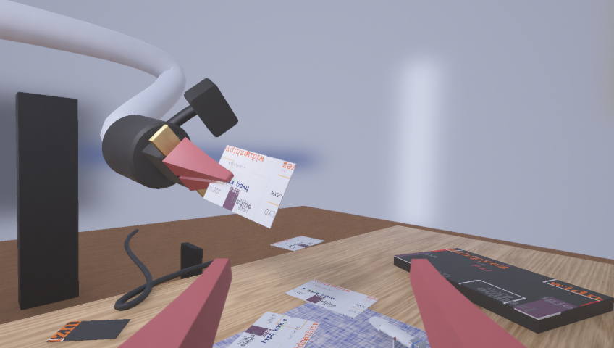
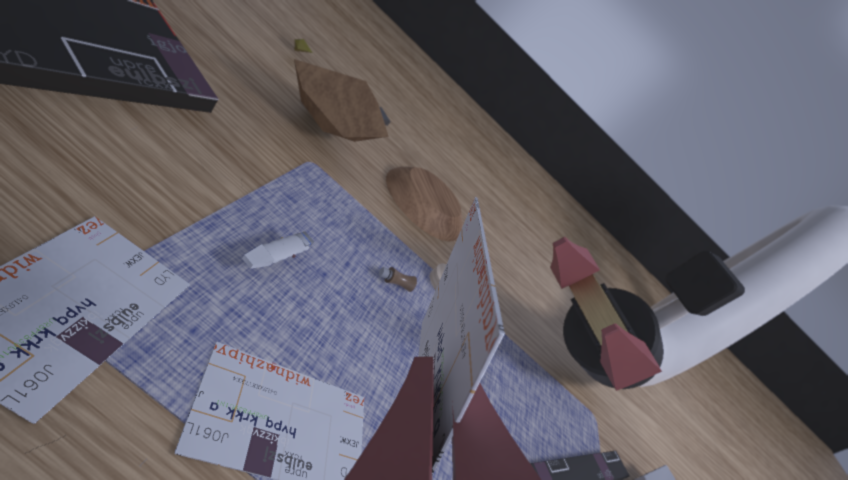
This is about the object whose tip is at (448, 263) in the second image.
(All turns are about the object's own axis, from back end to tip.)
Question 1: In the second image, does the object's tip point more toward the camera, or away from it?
away
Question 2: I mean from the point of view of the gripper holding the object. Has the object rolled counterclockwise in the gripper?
no
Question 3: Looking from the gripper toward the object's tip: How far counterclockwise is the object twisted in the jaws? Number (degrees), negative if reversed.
-21
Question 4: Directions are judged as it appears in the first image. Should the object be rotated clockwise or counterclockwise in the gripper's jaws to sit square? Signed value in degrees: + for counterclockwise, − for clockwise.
-21
